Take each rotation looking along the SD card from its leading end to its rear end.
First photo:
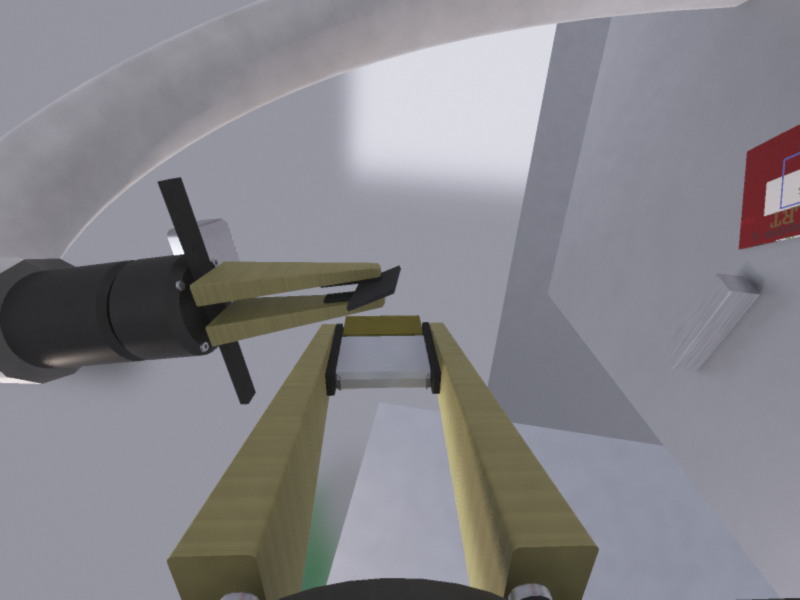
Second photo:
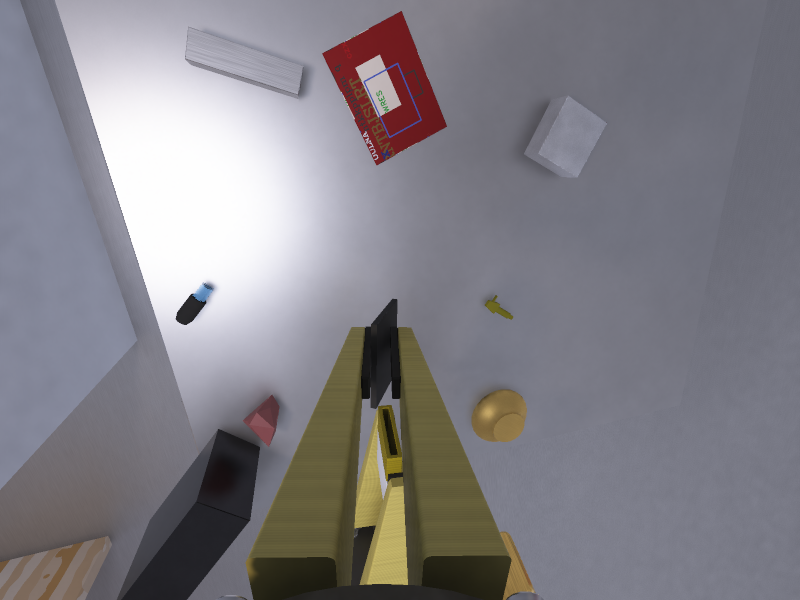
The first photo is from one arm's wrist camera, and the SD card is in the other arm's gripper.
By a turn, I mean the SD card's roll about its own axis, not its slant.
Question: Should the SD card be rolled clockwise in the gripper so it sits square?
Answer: Yes
